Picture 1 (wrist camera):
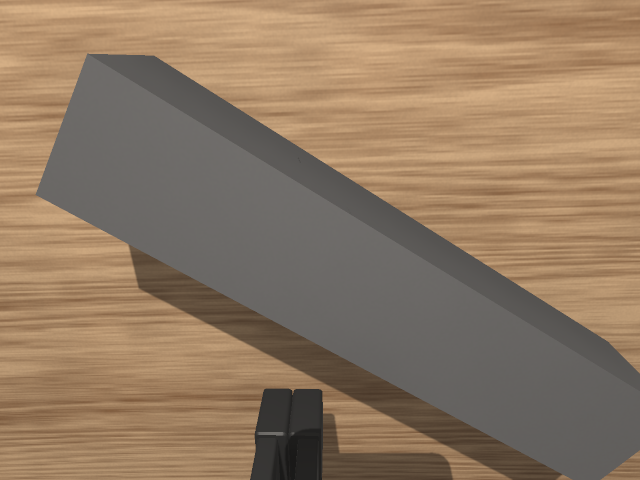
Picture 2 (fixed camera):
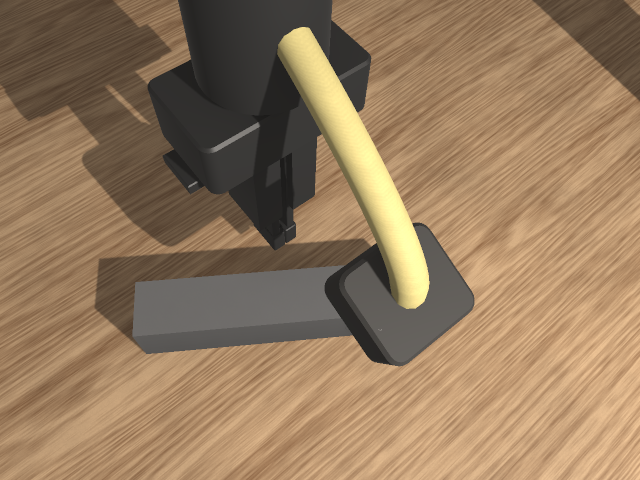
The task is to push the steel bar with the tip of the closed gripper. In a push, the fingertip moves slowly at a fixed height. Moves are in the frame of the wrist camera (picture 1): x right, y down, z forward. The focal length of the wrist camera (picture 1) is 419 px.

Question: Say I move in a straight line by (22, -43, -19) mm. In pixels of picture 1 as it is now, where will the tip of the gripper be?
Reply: (380, 274)

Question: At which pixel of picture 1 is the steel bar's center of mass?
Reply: (383, 284)

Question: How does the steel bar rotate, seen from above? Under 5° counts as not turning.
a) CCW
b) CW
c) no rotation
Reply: b

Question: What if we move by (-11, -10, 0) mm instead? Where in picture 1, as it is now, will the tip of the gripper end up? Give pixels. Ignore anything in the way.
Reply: (257, 384)

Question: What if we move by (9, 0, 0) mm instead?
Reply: (324, 418)
